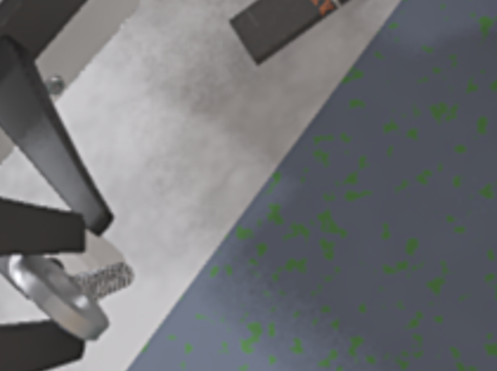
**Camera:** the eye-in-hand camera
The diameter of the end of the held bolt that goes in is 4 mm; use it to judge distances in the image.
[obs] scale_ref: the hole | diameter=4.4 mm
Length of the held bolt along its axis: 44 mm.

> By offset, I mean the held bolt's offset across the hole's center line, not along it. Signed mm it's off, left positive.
-14 mm
